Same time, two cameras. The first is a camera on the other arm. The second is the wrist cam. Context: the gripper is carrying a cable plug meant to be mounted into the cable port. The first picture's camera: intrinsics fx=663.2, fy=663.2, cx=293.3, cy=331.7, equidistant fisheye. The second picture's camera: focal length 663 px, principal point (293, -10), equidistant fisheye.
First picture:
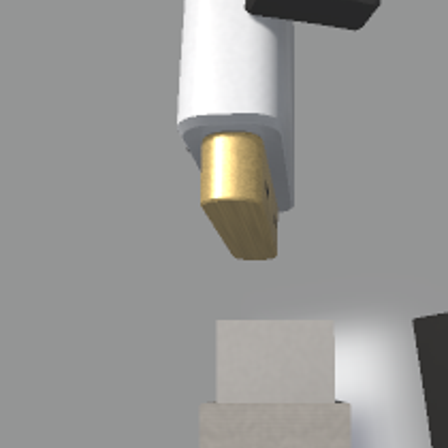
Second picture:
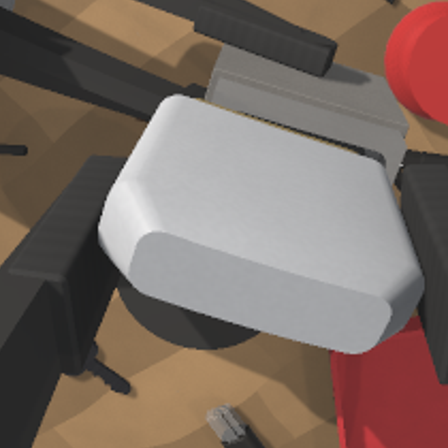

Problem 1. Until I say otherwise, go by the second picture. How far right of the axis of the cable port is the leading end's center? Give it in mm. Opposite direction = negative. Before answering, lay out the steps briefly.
Leading end at (270, 142), cable port at (302, 149)
Gap along the axis ≈ 11.3 mm
Pushed straight in, it lands at (271, 118)
Its miss has a component of 30.7 px left
Scale that way ≈ 5.62 px/mm
Offset = 30.7 / 5.62 = 5.5 mm
Final answer: -5.5
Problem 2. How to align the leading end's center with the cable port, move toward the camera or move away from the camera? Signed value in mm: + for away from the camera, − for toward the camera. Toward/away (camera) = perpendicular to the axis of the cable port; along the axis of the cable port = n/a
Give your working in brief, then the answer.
The second picture: leading end at (270, 142), cable port at (302, 149)
The first picture: leading end at (244, 235), cable port at (278, 334)
Let g be the gap along the axis, d the offset away from the second picture's camera, and s the offset to the right in the second picture
s ≈ -5.5 mm
In the second picture it looks -1.5 mm out along the axis: 0.38 g + 0.92 d + 0.06 s = -1.5
In the first picture it looks 11.8 mm out along the axis: 1.0 g - 0.02 d - 0.08 s = 11.8
Solving: g = 11.2 mm, d = -5.9 mm
Final answer: 5.9
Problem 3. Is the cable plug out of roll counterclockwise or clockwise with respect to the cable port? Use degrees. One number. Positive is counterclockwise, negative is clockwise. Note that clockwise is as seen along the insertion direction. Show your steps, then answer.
Across its leading end, its midline runs from (179, 110) to (358, 170)
Matched to the cable port, that would run from (178, 113) to (360, 167)
So it's rolled about 2° clockwise
Final answer: -2
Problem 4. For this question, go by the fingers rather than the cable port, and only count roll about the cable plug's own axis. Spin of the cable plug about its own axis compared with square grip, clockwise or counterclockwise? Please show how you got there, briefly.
Across its leading end, its midline runs from (179, 110) to (358, 170)
Square in the fingers, that would run from (175, 138) to (365, 143)
So it's rolled about 19° clockwise
Final answer: Clockwise
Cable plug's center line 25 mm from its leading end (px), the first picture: (248, 51)
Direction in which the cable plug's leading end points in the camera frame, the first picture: [0.00, 1.00, -0.09]
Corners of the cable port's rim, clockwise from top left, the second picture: (224, 106), (390, 155), (377, 188), (213, 141)
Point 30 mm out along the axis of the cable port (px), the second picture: (307, 230)
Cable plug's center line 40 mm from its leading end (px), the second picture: (262, 278)
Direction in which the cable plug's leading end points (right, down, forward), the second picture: [-0.01, -0.15, 0.99]
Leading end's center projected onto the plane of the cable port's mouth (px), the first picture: (244, 330)
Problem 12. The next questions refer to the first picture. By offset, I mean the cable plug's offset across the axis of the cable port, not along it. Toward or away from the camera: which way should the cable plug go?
Away from the camera
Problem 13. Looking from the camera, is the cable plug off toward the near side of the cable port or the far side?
Near side
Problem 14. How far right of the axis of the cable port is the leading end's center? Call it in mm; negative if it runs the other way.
-4.2
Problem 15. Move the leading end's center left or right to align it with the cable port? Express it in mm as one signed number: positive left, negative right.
-4.2
